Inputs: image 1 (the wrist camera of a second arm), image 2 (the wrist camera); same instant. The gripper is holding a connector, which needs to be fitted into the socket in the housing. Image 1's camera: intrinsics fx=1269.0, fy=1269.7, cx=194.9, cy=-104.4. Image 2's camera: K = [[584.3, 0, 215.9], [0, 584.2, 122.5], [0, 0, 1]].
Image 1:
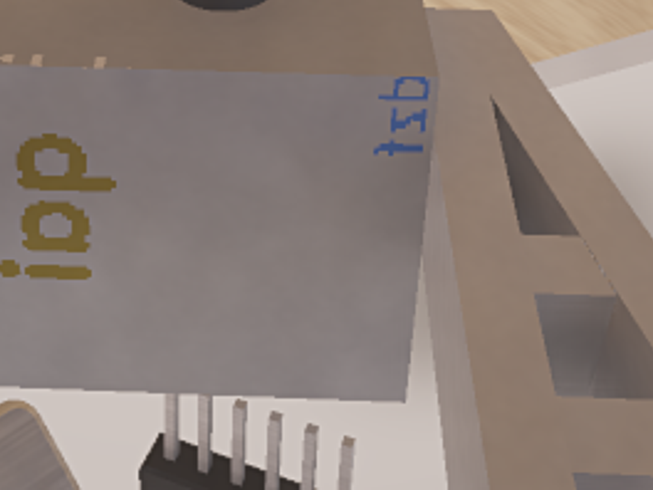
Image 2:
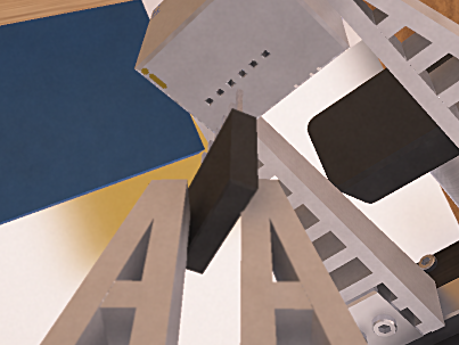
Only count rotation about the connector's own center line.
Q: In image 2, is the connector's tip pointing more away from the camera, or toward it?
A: away

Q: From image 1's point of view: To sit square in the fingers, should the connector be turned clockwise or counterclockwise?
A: clockwise

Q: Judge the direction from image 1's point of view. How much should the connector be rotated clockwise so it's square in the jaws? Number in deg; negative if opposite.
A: +26

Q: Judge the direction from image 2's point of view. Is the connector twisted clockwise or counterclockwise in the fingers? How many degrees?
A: clockwise, 26°
